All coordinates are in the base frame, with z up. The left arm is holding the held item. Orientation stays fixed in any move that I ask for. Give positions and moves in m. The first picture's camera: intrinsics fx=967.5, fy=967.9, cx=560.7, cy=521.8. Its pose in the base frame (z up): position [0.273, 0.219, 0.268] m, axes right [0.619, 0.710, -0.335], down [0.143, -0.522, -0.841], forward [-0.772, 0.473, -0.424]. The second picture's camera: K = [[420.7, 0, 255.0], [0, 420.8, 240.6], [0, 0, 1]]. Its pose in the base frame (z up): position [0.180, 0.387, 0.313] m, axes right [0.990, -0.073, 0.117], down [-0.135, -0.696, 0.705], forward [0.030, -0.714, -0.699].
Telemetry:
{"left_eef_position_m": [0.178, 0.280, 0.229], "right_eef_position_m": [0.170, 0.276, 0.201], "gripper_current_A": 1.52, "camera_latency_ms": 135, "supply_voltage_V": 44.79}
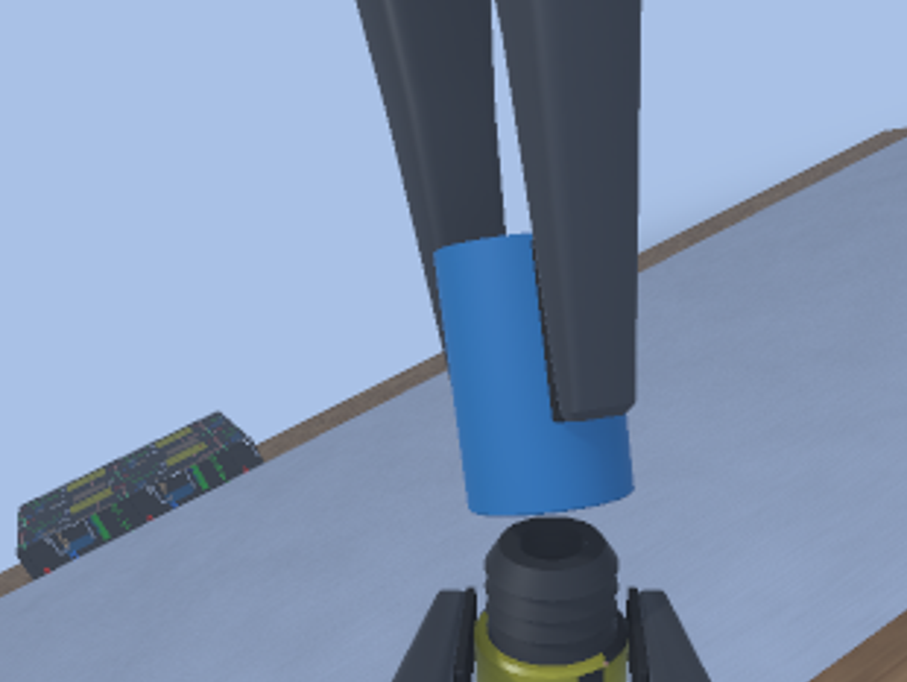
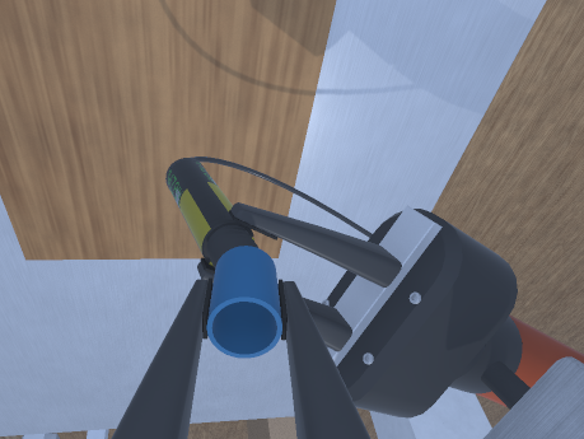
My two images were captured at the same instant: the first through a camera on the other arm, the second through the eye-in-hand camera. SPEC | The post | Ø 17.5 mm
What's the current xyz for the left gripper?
[0.178, 0.280, 0.229]
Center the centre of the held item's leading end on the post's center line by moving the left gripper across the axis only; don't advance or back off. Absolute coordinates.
[0.178, 0.280, 0.229]
